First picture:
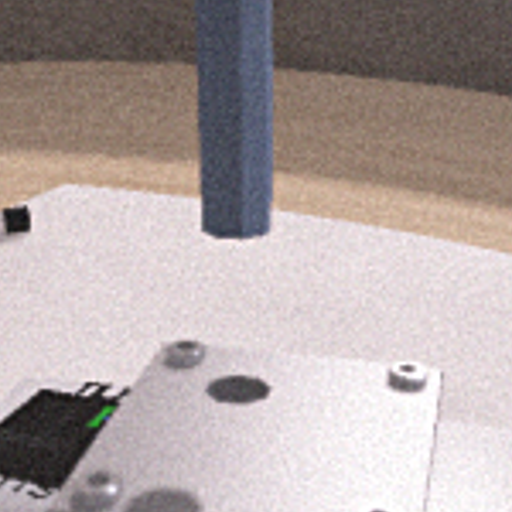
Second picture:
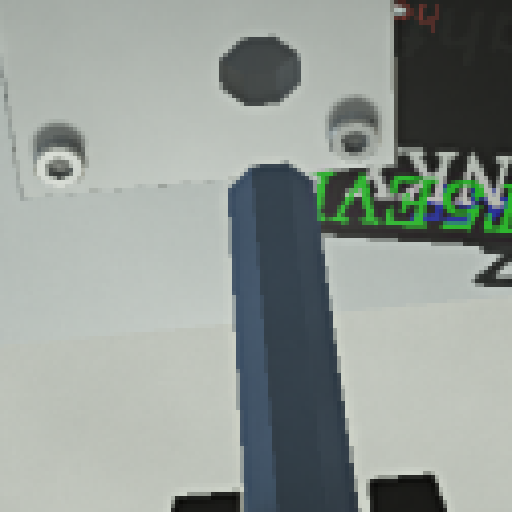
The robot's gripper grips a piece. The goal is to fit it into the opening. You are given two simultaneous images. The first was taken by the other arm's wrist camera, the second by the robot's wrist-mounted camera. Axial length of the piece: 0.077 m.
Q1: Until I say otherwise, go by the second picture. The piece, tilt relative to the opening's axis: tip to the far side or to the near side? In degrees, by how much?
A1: 0°
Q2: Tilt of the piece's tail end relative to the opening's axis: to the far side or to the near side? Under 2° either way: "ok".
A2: ok
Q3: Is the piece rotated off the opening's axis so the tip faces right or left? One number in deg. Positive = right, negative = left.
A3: 0
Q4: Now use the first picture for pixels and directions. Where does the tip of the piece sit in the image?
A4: [237, 229]
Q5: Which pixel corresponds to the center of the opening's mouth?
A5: [238, 389]
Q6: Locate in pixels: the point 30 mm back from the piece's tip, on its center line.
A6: [234, 20]
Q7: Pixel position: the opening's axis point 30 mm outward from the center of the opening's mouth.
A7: [236, 201]
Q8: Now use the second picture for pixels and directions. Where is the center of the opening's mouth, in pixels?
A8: [260, 71]
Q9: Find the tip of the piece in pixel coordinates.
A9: [271, 200]
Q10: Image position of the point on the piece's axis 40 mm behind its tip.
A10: [298, 484]
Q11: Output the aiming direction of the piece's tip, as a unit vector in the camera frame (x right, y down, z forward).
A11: [-0.11, -0.45, 0.89]
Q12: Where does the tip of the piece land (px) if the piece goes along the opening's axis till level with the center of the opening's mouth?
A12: [259, 72]
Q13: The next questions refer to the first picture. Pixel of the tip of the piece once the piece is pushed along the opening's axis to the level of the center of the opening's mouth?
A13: [238, 389]
